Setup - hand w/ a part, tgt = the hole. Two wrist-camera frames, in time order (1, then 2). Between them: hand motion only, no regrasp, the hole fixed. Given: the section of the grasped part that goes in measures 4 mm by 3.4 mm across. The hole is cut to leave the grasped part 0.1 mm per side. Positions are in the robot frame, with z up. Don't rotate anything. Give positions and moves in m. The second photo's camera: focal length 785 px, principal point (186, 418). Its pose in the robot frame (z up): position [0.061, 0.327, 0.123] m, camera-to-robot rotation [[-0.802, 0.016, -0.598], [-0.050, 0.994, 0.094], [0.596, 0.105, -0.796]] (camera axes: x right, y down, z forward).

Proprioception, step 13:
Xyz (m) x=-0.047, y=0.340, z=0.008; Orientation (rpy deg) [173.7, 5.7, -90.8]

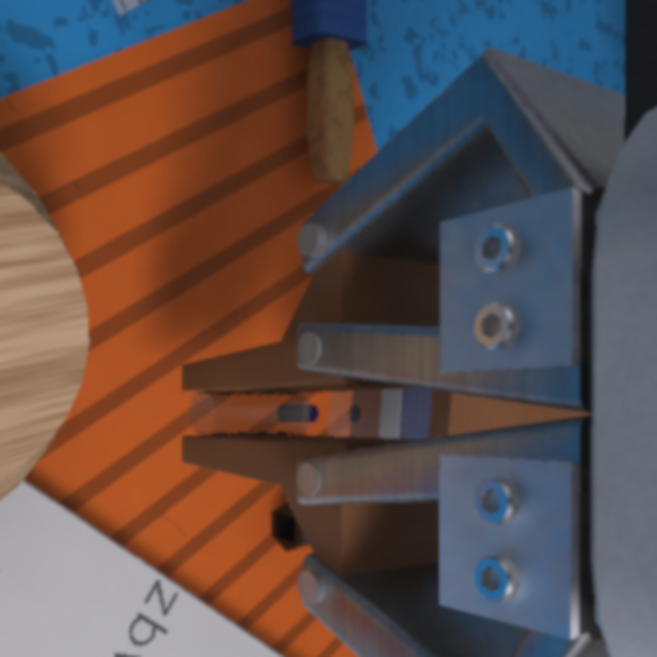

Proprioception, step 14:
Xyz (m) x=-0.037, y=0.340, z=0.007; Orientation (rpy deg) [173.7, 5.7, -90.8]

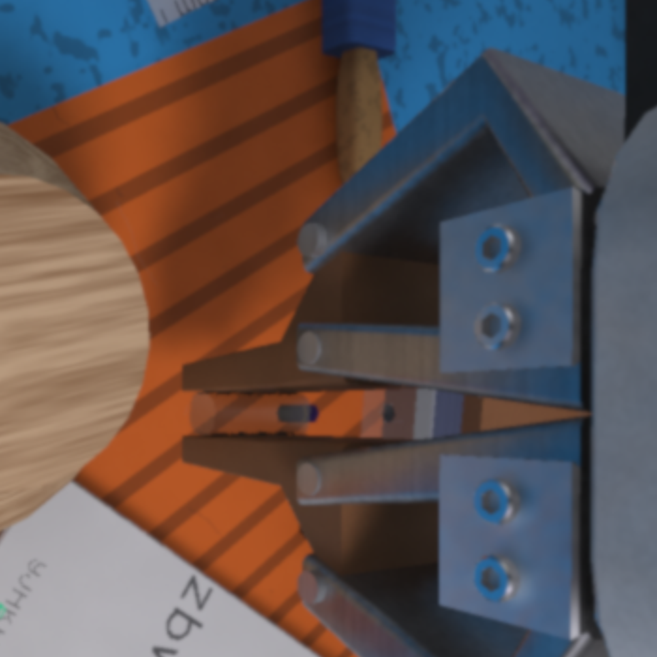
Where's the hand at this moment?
x=-0.037, y=0.340, z=0.007
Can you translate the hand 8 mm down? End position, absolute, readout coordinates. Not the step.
x=-0.037, y=0.340, z=-0.001
